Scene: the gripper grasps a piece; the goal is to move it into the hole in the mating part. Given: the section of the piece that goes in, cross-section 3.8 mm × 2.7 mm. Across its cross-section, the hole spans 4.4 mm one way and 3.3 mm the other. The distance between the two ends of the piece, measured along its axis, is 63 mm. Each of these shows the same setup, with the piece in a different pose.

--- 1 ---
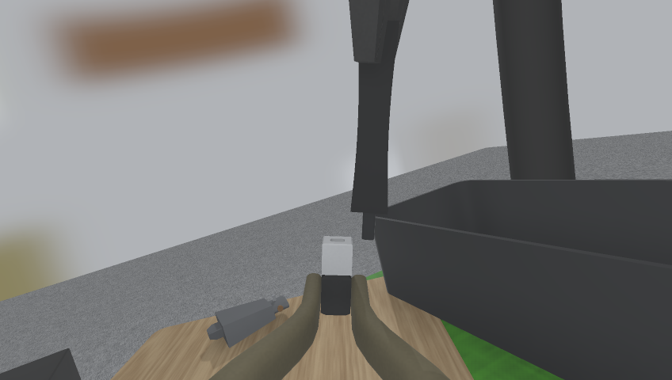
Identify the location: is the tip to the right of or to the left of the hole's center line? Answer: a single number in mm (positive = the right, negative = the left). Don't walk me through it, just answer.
9
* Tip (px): [368, 238]
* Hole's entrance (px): [337, 239]
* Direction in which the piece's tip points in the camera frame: [-0.03, 0.98, 0.21]

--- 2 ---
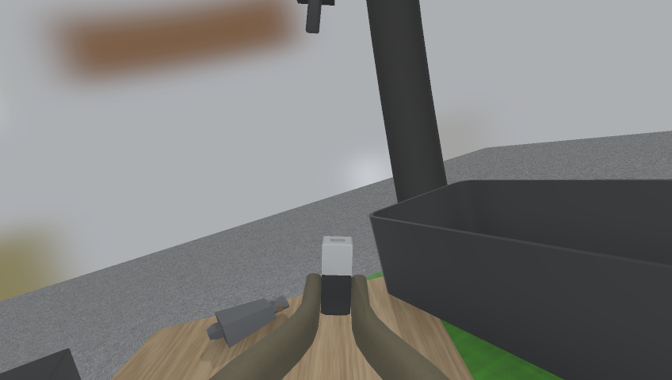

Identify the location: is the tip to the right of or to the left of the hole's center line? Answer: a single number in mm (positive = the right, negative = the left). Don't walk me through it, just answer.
-9
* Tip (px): [312, 31]
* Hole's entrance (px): [337, 239]
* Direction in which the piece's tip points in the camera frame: [-0.09, 0.99, 0.06]

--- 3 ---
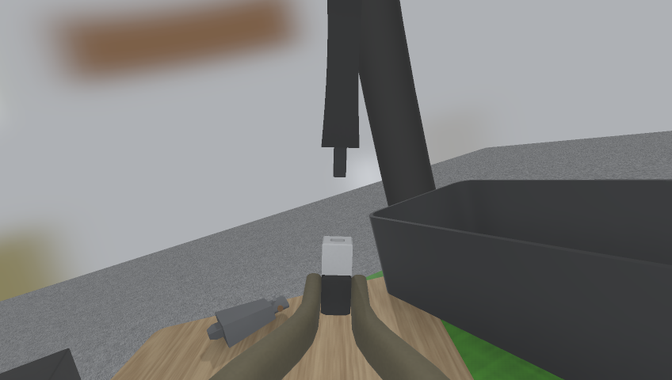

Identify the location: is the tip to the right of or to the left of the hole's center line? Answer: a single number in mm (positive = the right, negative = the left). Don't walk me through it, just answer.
0
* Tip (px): [339, 176]
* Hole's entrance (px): [337, 239]
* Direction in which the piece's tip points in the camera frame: [-0.03, 0.98, 0.19]
